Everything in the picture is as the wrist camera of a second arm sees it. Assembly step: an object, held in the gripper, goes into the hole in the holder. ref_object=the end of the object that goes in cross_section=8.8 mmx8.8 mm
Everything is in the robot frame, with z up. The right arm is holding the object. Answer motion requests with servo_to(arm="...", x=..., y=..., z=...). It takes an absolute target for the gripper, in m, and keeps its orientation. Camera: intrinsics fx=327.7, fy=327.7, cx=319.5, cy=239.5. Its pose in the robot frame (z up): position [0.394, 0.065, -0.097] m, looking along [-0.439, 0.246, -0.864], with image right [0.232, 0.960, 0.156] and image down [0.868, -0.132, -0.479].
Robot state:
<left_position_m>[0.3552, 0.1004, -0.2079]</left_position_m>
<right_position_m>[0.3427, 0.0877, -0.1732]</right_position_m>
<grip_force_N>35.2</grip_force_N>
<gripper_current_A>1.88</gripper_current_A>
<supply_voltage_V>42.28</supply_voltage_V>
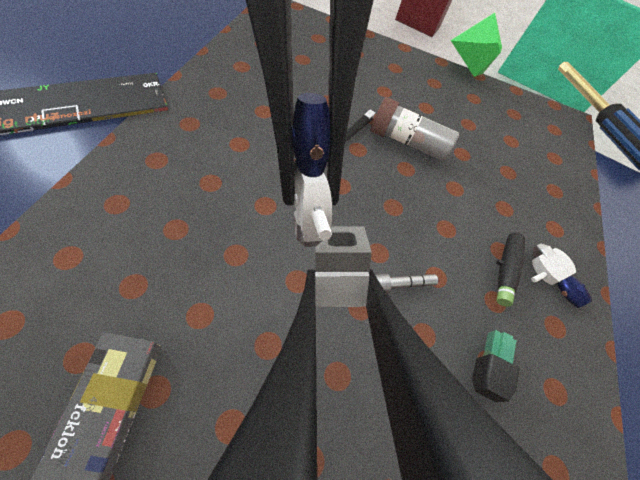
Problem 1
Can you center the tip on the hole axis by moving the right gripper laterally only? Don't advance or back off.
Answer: servo_to(arm="right", x=0.3381, y=0.1003, z=-0.1761)
